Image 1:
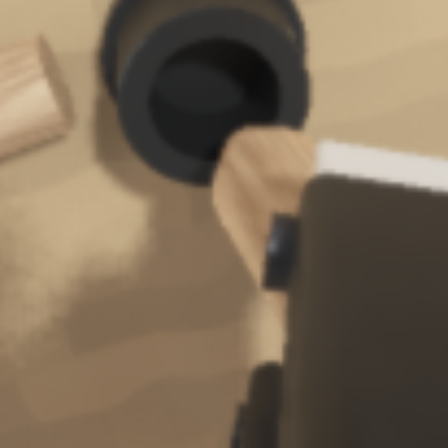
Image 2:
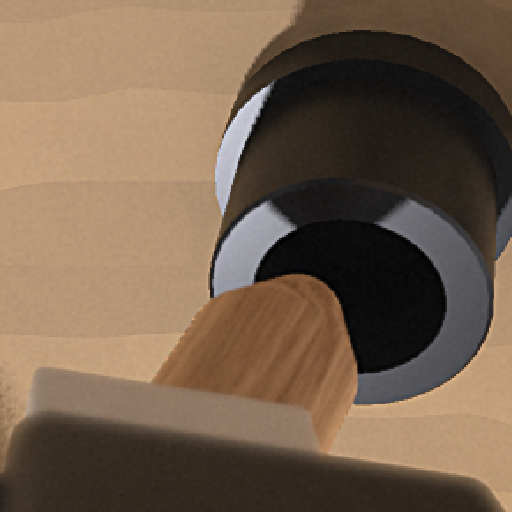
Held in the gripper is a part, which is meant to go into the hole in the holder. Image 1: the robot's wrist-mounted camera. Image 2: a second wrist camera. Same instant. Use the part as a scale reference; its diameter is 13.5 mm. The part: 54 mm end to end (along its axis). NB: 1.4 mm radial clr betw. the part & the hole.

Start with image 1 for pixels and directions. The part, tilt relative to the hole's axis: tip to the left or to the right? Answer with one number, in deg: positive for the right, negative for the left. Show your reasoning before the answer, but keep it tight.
Tip at (248, 151)
10 mm back along its center line: (275, 191)
If it were straight, that would be at (258, 188)
The difference has a component of 16.7 px to the right
At about 9.09 px/mm, that's 16.7 / 9.09 = 1.8 mm
Its back end leans asin(1.8 / 10) = 10° that way, so its tip points to the left
Answer: -10

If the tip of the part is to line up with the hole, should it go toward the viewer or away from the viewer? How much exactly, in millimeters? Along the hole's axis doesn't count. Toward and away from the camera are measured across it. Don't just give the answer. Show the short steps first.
Image 1: tip at (248, 151), hole at (215, 100)
Image 2: tip at (304, 307), hole at (348, 298)
Let g be the gap along the axis, d the offset away from image 1's camera, and s the offset to the right in image 1
s ≈ 2.4 mm
In image 1 it looks 6.7 mm out along the axis: 0.38 g + 0.92 d - 0.02 s = 6.7
In image 2 it looks 1.2 mm out along the axis: 0.61 g - 0.77 d + 0.18 s = 1.2
Solving: g = 6.9 mm, d = 4.5 mm
Answer: Toward, 4.5 mm

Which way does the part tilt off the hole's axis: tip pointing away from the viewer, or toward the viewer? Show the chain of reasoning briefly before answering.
Tip at (248, 151)
10 mm back along its center line: (275, 191)
If it were straight, that would be at (258, 188)
The difference has a component of 7.6 px away from the viewer
At about 8.1 px/mm, that's 7.6 / 8.1 = 0.9 mm
Its back end leans asin(0.9 / 10) = 5° that way, so its tip points toward the viewer
Answer: Toward

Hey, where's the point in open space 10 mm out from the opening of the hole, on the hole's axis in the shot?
(222, 133)

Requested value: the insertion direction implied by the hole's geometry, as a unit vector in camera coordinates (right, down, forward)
[-0.21, -0.28, 0.94]

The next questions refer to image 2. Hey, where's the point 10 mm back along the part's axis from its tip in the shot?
(263, 377)

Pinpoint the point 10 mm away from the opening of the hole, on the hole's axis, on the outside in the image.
(336, 375)

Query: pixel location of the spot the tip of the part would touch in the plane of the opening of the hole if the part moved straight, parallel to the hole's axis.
(313, 256)

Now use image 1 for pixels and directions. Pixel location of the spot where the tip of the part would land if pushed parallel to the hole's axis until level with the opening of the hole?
(242, 127)

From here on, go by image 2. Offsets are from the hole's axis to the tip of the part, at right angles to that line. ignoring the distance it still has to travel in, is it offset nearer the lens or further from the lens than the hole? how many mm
nearer the lens, 3.7 mm

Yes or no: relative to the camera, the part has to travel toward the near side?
No
